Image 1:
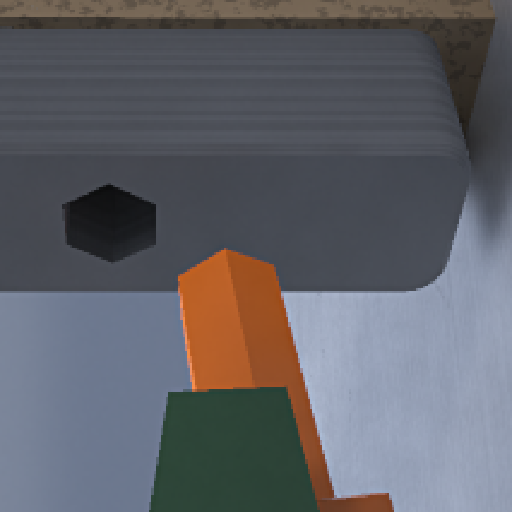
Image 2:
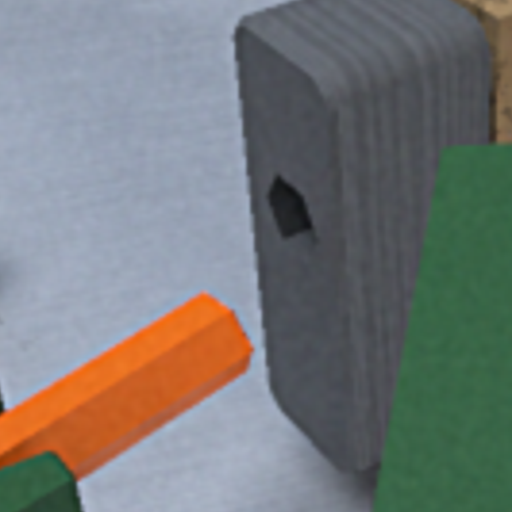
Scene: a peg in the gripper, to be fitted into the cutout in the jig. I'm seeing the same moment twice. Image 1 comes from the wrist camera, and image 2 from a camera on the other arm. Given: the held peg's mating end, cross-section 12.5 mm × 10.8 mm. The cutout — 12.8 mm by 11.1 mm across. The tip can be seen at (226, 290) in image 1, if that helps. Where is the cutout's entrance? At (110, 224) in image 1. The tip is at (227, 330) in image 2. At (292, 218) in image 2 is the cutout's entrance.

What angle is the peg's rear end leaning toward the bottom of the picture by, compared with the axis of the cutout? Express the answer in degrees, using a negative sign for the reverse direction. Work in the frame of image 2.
8
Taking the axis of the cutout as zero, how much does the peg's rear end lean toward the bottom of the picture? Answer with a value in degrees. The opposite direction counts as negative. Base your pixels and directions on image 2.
8
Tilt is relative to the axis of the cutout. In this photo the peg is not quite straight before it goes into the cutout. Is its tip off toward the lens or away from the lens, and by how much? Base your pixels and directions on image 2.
Away from the lens, 2°
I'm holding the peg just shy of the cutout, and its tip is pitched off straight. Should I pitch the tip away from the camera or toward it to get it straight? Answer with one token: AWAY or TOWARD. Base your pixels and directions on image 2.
TOWARD
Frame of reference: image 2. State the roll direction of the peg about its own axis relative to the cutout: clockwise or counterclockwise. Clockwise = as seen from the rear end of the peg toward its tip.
Counterclockwise
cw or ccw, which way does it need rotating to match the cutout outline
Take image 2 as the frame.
cw
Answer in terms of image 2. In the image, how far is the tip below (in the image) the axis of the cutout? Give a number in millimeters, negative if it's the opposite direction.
10.4
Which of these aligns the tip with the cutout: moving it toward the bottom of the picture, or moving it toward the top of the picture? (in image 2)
Up
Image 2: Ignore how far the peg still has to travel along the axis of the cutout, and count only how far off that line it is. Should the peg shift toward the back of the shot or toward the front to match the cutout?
Toward the front
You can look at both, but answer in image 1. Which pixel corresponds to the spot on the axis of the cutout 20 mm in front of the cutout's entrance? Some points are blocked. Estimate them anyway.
(105, 349)
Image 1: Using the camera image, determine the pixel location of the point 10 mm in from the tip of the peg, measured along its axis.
(238, 348)
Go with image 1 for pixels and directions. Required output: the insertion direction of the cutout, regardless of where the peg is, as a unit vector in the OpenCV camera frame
[-0.01, -0.77, 0.64]
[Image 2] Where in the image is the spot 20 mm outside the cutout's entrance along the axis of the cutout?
(156, 273)
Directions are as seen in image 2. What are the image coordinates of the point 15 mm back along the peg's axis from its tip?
(134, 389)
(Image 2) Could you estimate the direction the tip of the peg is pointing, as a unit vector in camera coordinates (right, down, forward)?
[0.72, -0.48, 0.51]
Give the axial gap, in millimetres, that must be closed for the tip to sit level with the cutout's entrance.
11.3 mm
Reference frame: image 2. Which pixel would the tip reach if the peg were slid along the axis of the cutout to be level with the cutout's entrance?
(299, 298)
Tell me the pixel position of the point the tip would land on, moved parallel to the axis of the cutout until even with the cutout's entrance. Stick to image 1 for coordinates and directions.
(223, 222)
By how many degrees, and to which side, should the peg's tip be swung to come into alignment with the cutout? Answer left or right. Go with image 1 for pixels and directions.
5 degrees, right
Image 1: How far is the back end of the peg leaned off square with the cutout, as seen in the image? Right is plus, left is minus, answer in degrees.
5°
